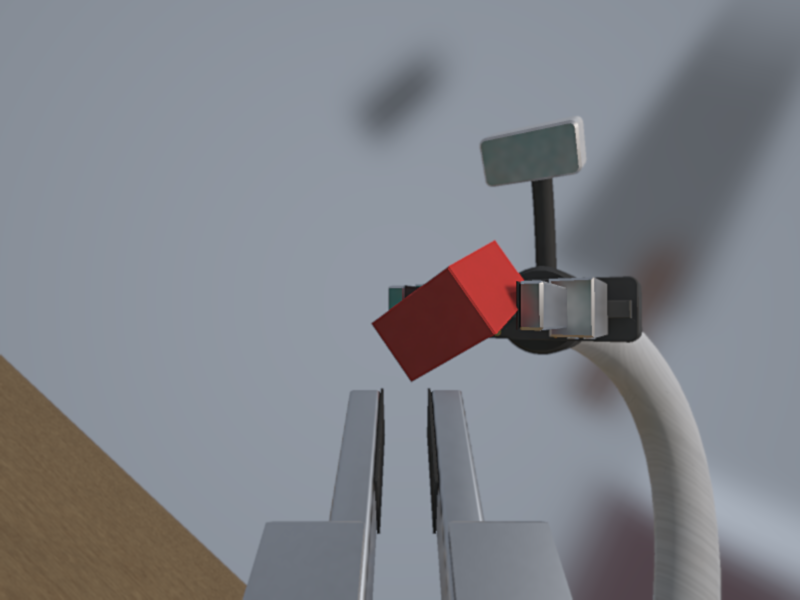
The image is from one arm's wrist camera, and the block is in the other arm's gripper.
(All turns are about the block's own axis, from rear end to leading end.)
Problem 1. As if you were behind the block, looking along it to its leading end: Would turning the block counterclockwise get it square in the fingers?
Yes
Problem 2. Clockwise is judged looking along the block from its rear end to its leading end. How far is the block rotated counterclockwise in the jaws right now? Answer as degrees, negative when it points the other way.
-30
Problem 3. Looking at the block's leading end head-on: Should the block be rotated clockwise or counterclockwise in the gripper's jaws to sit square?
Clockwise
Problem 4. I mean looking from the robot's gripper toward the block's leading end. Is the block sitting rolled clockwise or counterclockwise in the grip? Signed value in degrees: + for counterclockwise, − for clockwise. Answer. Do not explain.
-30
